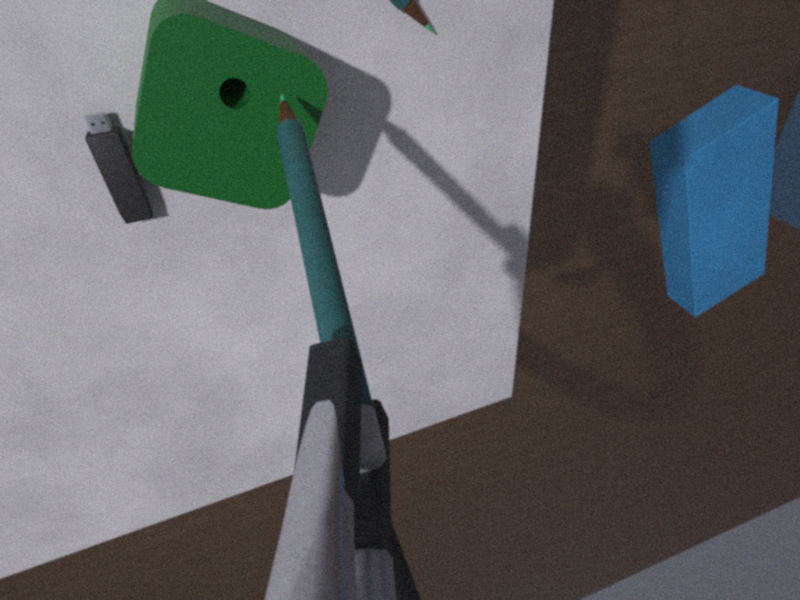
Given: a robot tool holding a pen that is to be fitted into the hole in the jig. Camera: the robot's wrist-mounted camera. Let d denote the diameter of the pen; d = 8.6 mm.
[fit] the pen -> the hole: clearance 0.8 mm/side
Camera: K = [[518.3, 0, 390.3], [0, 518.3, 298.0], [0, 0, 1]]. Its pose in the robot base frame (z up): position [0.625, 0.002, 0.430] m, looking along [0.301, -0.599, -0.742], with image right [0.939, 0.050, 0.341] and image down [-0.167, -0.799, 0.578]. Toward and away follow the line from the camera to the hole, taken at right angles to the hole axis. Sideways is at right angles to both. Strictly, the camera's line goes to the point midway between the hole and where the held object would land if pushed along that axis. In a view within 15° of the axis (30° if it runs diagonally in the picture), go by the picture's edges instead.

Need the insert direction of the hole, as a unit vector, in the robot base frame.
[0.00, 0.00, -1.00]
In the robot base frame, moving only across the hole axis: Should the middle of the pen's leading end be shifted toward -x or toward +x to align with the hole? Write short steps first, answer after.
Move to the right ≈ -13.7 mm, along [0.92, 0.39, 0.00]
Move further from the camera ≈ -4.8 mm, along [0.39, -0.92, 0.00]
x: -13.7 × 0.92 + -4.8 × 0.39 = -14.5 mm
Answer: -x
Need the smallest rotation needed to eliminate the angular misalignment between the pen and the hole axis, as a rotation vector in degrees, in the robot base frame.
[-19, 4, 0]
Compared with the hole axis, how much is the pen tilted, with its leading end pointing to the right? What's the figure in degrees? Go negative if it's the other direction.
10
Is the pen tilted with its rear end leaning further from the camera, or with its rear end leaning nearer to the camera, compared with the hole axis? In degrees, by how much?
further, 16 degrees
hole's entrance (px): [234, 93]
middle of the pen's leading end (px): [282, 94]
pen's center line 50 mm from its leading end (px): [306, 202]
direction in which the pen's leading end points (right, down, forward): [-0.25, -0.81, 0.53]
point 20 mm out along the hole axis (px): [242, 112]
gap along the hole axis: 7.2 mm
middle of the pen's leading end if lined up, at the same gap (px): [237, 100]
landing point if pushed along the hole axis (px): [278, 88]
